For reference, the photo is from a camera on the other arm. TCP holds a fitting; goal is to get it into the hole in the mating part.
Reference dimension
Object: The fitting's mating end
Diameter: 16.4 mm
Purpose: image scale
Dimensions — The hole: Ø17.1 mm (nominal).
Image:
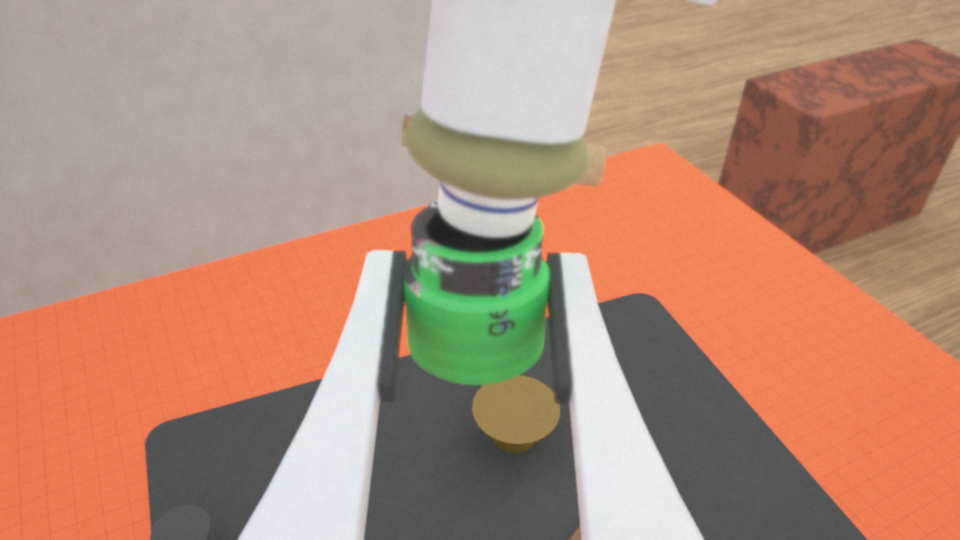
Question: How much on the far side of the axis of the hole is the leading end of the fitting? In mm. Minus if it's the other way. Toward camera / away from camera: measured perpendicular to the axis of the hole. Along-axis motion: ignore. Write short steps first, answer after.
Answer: Leading end at [485, 213], hole at [477, 224]
Gap along the axis ≈ 1.2 mm
Pushed straight in, it lands at [485, 219]
Its miss has a component of 5.0 px away from the camera
Scale that way ≈ 2.9 px/mm
Offset = 5.0 / 2.9 = 1.7 mm
Answer: +1.7
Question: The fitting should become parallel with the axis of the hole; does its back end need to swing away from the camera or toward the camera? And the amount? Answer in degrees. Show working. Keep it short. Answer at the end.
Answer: If it were straight, the fitting would be seen about 61° from end-on
It's seen about 62° from end-on
Its back end leans 62 - 61 = 1° away from the camera, so its leading end points toward the camera
Answer: toward, 1 degree
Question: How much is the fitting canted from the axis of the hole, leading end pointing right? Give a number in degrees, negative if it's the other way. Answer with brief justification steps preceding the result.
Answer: Leading end at [485, 213]
30 mm back along its center line: [516, 34]
If it were straight, that would be at [489, 33]
The difference has a component of 26.8 px right
At about 6.81 px/mm, that's 26.8 / 6.81 = 3.9 mm
Its back end leans asin(3.9 / 30) = 7° that way, so its leading end points left
Answer: -7
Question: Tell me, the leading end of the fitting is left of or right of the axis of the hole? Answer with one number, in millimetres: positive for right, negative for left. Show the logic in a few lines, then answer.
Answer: Leading end at [485, 213], hole at [477, 224]
Gap along the axis ≈ 1.2 mm
Pushed straight in, it lands at [485, 219]
Its miss has a component of 8.3 px right
Scale that way ≈ 5.92 px/mm
Offset = 8.3 / 5.92 = 1.4 mm
Answer: +1.4
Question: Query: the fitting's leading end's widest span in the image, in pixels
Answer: 92 px
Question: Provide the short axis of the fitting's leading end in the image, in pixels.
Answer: 43 px
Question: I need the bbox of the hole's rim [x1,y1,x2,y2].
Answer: [426, 200, 527, 250]
